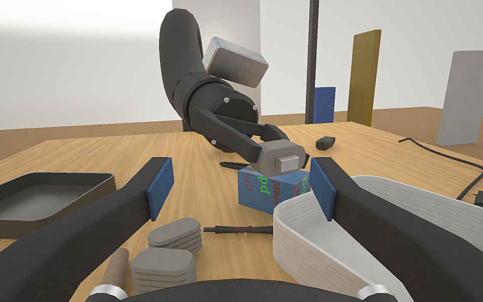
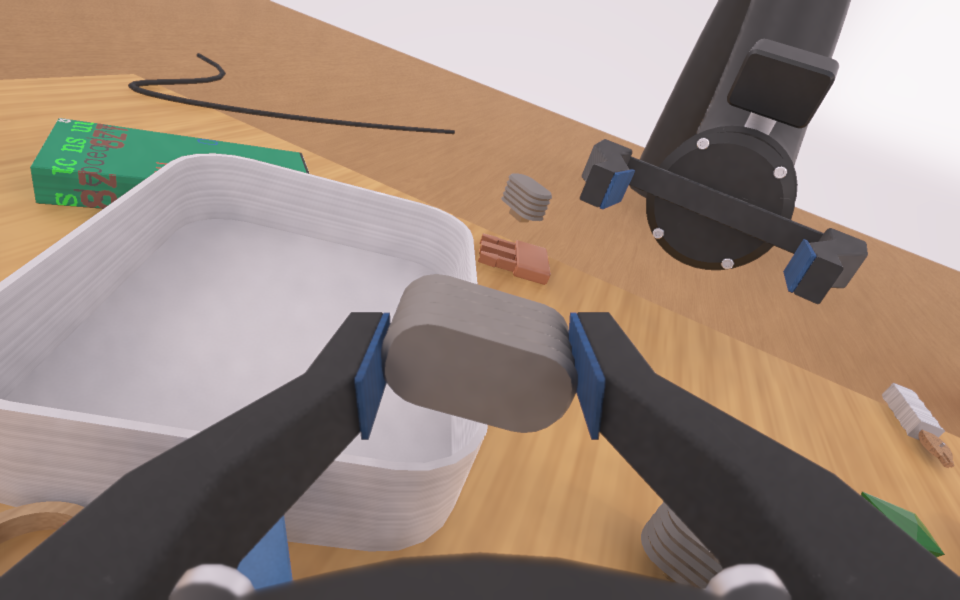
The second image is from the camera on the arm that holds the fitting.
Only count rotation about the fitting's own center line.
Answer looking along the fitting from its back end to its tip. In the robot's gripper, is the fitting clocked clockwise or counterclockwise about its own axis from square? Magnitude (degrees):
Clockwise, 17 degrees
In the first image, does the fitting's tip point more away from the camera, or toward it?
Toward
